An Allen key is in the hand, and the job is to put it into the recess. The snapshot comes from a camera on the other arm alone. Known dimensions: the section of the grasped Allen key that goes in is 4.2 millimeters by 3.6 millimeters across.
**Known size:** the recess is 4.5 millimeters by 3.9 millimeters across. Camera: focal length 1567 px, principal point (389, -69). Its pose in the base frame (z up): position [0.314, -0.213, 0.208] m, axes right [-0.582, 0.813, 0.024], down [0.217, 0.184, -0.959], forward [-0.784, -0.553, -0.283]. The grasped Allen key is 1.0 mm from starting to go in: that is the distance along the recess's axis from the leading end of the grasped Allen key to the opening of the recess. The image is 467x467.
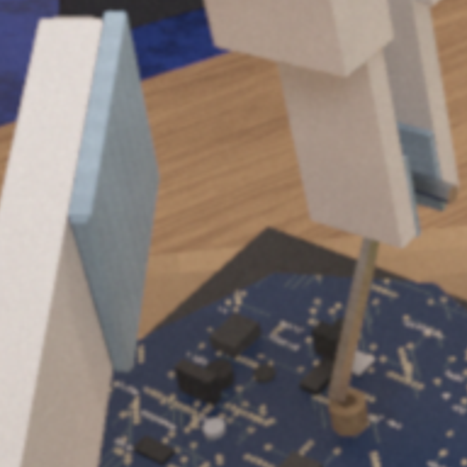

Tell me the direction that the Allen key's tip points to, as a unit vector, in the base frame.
[0.35, 0.01, -0.94]
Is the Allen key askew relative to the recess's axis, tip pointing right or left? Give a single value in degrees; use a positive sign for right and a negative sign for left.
-22
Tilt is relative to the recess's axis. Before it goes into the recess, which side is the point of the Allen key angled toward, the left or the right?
It's angled toward the left.
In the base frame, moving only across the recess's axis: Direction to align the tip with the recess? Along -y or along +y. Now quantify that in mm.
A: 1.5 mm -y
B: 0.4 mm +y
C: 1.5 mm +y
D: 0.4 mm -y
C
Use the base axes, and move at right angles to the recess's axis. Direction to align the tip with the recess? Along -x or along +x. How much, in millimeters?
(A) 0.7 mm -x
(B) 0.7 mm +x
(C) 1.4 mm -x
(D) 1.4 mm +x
C
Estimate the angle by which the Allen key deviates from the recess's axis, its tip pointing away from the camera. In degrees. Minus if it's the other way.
-26
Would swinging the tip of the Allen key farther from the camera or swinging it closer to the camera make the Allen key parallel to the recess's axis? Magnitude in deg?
farther, 26°
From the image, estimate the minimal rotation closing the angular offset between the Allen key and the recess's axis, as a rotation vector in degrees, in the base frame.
[-1, 34, 0]
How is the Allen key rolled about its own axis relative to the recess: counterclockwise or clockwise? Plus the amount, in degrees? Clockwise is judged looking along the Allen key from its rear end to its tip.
Hard to tell from this view: somewhere between 26° clockwise and 14° counterclockwise. A closer look or another angle would help.
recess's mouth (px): (346, 400)
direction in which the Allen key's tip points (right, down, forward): [-0.22, 0.98, -0.02]
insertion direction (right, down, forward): [0.11, 0.88, 0.45]
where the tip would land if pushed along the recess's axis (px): (337, 402)
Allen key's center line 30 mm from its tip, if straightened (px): (317, 285)
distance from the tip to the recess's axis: 2.1 mm
